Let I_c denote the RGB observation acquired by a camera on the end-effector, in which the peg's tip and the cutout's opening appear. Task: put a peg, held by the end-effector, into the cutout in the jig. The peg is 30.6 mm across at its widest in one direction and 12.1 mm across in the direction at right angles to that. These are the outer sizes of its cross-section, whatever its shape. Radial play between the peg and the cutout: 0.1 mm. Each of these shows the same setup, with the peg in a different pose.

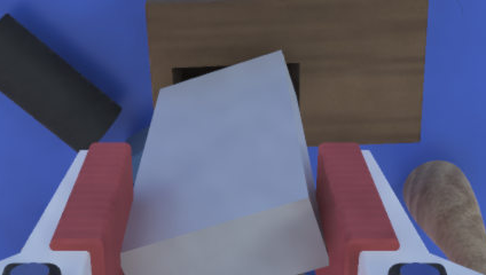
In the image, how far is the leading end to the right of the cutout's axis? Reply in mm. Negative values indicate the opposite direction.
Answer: -2.0
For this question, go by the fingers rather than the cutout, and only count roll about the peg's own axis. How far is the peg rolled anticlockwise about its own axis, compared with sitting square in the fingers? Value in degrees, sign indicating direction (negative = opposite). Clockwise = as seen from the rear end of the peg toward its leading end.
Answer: 19
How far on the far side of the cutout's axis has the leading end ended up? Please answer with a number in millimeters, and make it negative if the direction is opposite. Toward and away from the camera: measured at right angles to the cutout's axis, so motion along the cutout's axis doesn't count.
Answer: -0.2
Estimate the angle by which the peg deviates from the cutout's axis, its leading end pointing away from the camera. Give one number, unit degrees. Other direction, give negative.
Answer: -1
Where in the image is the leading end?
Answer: x=228, y=92
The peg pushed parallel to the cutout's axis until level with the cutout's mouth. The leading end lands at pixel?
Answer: x=228, y=89

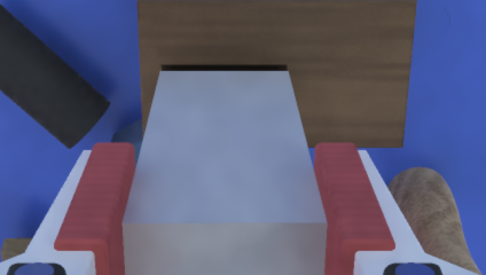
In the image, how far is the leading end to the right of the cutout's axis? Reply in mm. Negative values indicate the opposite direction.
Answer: 0.0
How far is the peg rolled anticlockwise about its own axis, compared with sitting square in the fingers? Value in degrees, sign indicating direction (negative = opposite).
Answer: 0
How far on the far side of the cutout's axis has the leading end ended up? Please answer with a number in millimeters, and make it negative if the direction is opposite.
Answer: 0.0
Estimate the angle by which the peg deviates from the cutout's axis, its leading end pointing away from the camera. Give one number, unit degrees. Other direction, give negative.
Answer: 0
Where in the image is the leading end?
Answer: x=224, y=95
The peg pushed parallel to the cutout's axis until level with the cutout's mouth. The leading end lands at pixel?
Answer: x=224, y=88

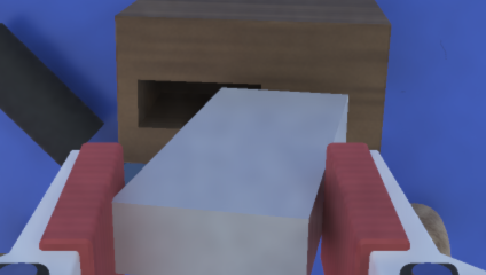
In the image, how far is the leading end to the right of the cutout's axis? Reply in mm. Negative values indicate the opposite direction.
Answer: 20.8
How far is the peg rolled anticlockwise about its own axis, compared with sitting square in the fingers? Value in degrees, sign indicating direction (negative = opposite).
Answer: 0
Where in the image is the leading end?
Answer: x=283, y=115
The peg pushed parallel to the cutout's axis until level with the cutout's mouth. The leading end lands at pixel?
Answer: x=283, y=110

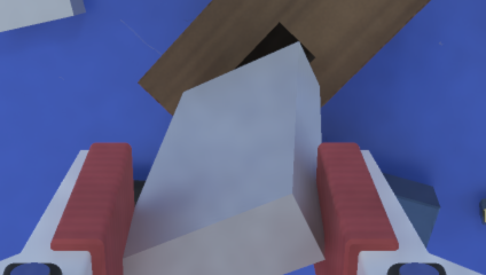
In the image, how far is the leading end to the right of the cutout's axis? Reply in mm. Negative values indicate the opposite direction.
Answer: 0.0
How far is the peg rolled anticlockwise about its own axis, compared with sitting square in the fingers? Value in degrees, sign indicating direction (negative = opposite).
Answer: 26
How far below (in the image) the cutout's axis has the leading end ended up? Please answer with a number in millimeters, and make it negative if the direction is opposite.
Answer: 0.0
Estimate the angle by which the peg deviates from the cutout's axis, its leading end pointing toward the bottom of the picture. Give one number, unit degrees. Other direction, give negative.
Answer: -10
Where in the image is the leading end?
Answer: x=250, y=89
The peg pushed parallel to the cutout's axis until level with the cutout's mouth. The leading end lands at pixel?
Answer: x=254, y=84

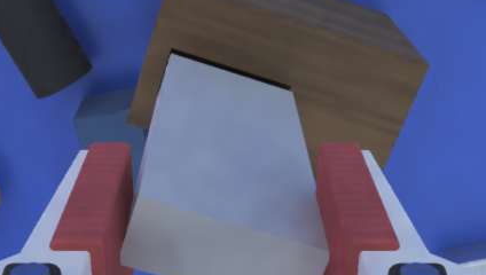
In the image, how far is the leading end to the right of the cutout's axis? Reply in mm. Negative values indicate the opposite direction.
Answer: 0.1
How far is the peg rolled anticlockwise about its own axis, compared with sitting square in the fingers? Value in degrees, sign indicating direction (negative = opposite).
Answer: -18
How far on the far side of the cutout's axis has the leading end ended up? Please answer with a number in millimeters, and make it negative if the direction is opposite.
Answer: 0.0
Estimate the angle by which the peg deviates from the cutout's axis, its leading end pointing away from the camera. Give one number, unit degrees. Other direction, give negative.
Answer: 0
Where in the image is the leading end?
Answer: x=224, y=95
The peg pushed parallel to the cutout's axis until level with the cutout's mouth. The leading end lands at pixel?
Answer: x=224, y=90

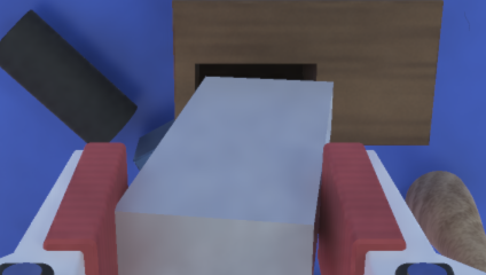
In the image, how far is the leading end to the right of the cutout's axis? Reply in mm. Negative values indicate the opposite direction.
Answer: 2.6
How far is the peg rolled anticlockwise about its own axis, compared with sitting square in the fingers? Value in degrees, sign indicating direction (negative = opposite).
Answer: 0
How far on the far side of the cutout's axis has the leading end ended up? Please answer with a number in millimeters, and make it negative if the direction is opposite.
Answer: 1.3
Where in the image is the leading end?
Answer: x=268, y=103
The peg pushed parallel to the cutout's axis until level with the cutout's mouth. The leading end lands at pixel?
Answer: x=266, y=90

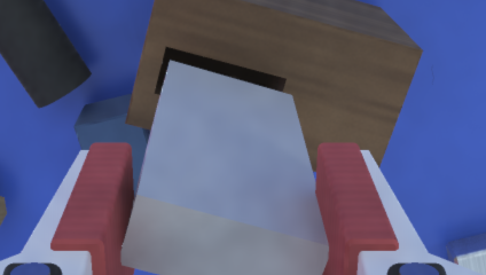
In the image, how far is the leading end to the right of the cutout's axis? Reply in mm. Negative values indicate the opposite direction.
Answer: 1.0
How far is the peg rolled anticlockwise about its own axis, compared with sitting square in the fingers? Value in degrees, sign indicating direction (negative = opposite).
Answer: -17
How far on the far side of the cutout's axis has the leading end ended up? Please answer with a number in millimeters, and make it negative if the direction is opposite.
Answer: 1.9
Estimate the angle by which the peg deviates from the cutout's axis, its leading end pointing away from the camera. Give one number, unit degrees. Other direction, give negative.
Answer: 0
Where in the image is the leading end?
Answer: x=224, y=100
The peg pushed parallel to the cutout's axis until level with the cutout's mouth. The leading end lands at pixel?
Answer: x=224, y=93

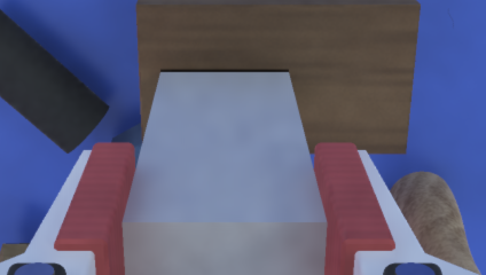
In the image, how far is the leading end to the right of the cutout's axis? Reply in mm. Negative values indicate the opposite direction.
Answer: 0.0
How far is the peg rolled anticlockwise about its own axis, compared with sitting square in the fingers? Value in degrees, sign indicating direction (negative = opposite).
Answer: 0
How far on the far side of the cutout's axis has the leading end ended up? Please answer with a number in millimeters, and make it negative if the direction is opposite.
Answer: 0.0
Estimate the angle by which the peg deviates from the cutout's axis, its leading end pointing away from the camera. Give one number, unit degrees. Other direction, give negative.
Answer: 0
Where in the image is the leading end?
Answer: x=224, y=96
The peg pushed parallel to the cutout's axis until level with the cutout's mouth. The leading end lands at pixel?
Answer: x=224, y=94
